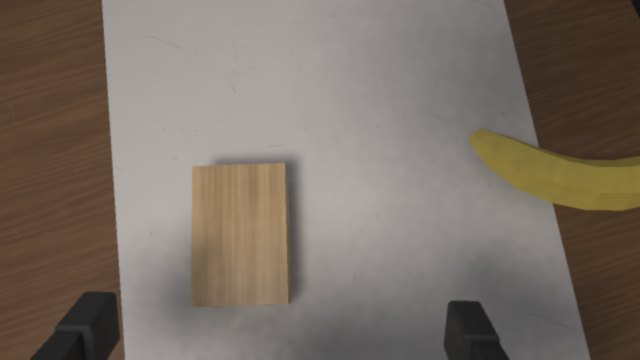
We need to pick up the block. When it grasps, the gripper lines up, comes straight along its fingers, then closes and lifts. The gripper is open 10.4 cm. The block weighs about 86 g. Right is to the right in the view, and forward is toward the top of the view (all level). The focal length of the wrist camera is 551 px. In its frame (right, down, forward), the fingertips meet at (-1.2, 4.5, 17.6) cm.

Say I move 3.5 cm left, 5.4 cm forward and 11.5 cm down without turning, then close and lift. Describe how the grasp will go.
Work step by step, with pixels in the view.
Open fingertips: (134, 209) and (326, 214)
Their height above the table: 2.5 cm
Way in: clear.
The fingers overlap it by 2.4 cm from their tips.
Width at the pads: 4.8 cm
Once gripped, the pads press on it head-on.
Weight: about 86 g
Center of mass: (244, 237)
The pads can hold that.
Answer: It's held firmly, and lifts cleanly.

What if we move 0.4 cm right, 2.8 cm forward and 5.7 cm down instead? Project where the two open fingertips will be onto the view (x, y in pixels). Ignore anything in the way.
(179, 246) and (420, 252)

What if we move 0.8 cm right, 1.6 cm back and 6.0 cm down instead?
(185, 353) and (433, 359)

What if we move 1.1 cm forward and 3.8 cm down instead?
(155, 286) and (421, 293)

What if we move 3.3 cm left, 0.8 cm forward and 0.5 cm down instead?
(26, 290) and (341, 298)
